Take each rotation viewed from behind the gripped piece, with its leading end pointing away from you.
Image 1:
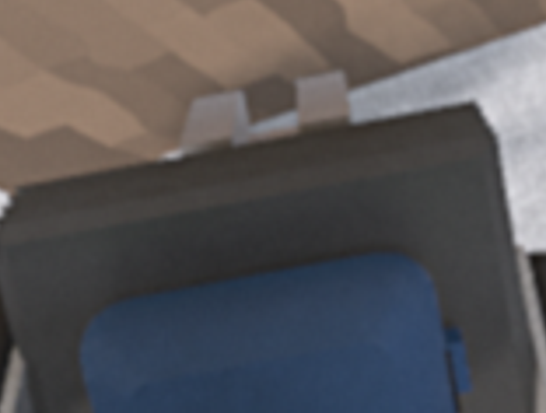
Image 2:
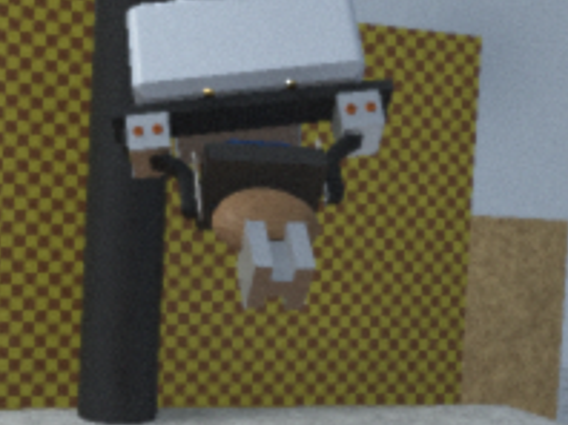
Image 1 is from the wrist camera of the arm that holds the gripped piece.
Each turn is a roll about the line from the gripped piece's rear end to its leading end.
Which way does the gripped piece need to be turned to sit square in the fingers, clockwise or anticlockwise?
clockwise
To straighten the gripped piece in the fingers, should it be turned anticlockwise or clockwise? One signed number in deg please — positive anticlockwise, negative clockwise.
-11.3
